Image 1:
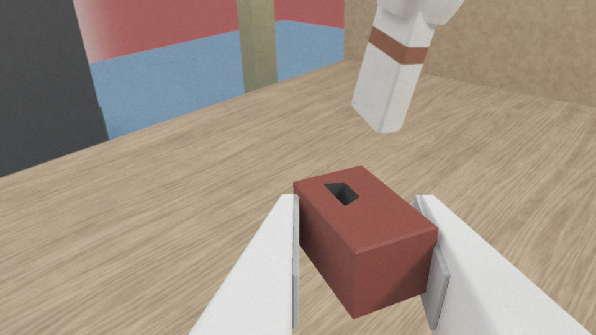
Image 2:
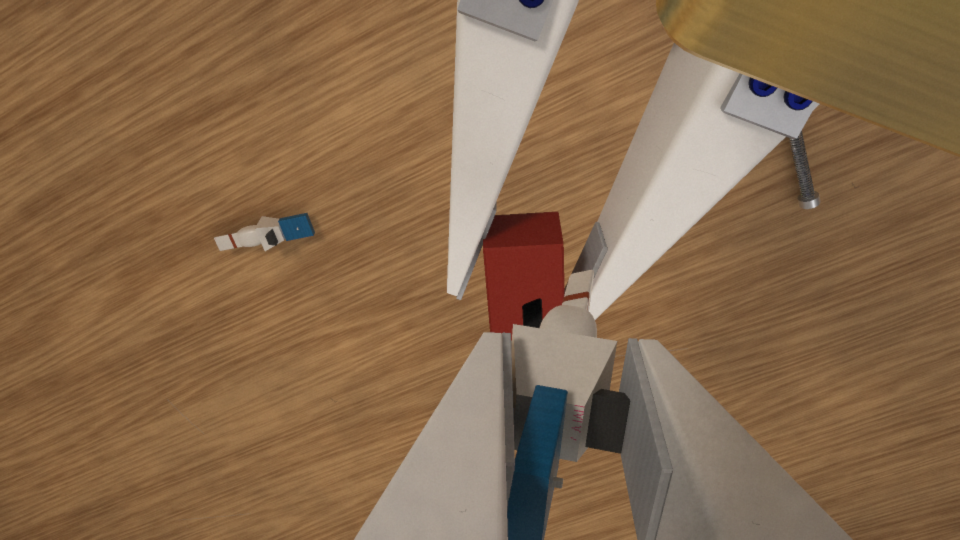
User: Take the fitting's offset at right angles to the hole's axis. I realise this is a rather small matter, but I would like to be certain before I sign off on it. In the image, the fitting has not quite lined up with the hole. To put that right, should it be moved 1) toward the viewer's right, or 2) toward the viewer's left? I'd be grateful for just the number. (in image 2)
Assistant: 2
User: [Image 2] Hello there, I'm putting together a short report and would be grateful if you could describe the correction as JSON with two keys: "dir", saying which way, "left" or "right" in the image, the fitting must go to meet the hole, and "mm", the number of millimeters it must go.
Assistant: {"dir": "left", "mm": 11}
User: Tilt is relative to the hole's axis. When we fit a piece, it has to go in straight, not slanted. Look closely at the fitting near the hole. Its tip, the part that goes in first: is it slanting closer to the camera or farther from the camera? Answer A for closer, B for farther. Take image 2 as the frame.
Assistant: B
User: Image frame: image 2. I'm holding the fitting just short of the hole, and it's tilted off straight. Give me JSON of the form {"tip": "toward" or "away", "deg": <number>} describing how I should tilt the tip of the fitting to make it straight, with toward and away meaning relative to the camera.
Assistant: {"tip": "toward", "deg": 7}
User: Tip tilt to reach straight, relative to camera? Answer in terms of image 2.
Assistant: 7° toward the camera.
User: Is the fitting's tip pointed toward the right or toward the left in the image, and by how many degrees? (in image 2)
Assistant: Toward the right, 11°
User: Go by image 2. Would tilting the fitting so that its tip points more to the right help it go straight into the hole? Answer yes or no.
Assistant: no
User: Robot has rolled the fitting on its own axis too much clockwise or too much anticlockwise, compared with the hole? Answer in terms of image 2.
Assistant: clockwise
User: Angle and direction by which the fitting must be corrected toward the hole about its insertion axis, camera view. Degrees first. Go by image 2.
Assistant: 7° counterclockwise
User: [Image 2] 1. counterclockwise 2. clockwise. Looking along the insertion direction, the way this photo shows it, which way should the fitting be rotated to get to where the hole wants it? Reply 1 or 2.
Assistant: 1
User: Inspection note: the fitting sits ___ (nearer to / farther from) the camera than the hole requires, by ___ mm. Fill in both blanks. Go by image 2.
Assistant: Nearer to, 25 mm
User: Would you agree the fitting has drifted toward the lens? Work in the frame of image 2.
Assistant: Yes
